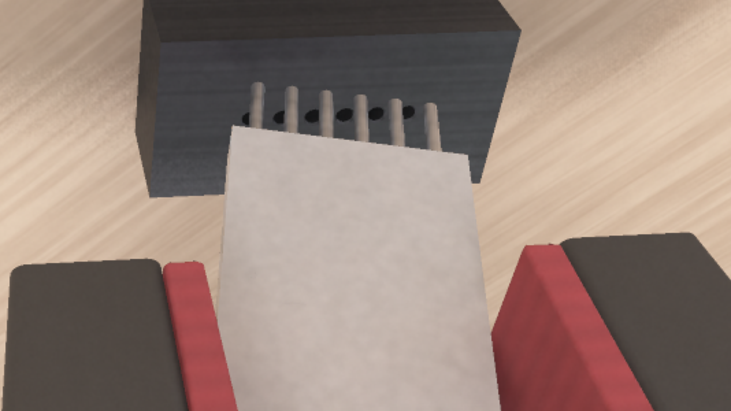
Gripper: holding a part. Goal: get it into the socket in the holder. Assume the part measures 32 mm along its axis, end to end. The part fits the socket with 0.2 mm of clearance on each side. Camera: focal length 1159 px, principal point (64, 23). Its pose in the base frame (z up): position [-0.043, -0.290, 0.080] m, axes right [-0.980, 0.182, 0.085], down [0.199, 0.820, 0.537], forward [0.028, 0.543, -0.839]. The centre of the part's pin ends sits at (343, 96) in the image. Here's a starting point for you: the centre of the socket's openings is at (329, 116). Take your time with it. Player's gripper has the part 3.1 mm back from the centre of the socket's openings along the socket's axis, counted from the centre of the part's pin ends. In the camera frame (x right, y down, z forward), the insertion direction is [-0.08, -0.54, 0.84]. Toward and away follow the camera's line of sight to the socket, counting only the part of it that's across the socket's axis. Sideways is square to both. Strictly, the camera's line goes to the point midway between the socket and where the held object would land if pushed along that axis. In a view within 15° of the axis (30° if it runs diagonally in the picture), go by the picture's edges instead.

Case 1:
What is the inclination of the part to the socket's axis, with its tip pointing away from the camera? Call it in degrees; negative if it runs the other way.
-1
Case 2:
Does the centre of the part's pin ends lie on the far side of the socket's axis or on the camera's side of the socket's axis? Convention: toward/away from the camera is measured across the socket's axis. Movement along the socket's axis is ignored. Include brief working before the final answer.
Tip at (343, 96), socket at (329, 116)
Gap along the axis ≈ 3.1 mm
Pushed straight in, it lands at (331, 73)
Its miss has a component of 38.8 px towards the camera
Scale that way ≈ 9.9 px/mm
Offset = 38.8 / 9.9 = 3.9 mm
Answer: Camera's side
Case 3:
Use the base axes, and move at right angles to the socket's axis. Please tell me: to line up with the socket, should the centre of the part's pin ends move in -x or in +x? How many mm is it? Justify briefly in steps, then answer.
Move right ≈ -1.6 mm, along [-0.96, -0.28, 0.00]
Move away from the camera ≈ 3.9 mm, along [-0.28, 0.96, 0.00]
x: -1.6 × -0.96 + 3.9 × -0.28 = 0.4 mm
Answer: 0.4 mm +x
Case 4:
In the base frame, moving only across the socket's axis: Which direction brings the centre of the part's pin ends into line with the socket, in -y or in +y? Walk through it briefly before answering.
Move right ≈ -1.6 mm, along [-0.96, -0.28, 0.00]
Move away from the camera ≈ 3.9 mm, along [-0.28, 0.96, 0.00]
y: -1.6 × -0.28 + 3.9 × 0.96 = 4.2 mm
Answer: +y
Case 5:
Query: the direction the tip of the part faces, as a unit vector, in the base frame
[-0.27, -0.10, -0.96]
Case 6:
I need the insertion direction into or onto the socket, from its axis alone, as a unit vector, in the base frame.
[0.00, 0.00, -1.00]
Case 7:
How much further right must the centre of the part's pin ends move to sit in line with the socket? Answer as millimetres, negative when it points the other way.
-1.6
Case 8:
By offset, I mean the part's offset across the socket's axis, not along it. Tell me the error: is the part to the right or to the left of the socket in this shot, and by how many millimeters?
To the right, 1.6 millimeters
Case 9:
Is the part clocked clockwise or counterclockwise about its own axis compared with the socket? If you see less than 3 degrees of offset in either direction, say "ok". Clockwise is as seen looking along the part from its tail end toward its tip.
ok
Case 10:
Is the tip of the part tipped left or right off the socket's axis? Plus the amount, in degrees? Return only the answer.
17 degrees right
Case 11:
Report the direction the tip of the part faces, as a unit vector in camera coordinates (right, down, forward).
[0.16, -0.65, 0.74]
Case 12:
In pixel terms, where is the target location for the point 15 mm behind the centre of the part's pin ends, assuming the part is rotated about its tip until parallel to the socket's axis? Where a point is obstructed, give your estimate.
(410, 235)
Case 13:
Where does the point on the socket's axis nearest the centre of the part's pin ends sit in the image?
(340, 140)
